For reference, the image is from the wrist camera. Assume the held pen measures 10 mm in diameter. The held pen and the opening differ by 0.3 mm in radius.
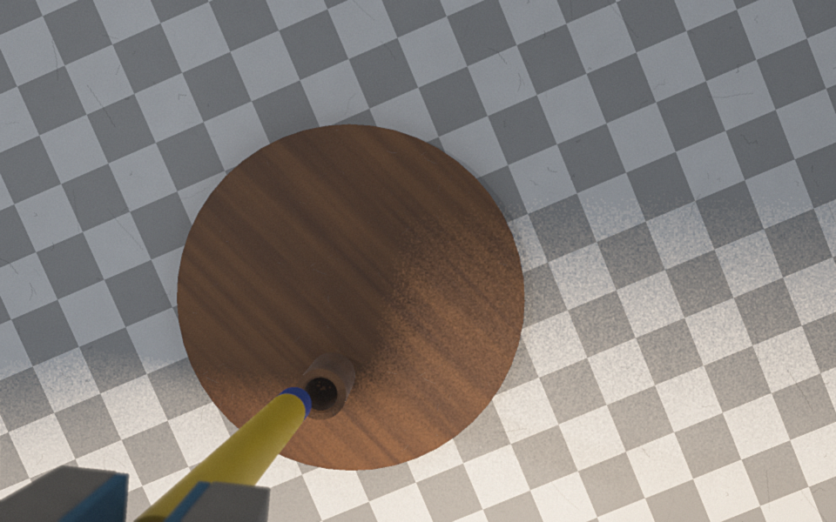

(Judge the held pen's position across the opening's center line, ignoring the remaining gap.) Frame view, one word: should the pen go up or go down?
down
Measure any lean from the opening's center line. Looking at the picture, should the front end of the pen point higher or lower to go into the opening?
higher
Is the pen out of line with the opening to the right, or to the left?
left
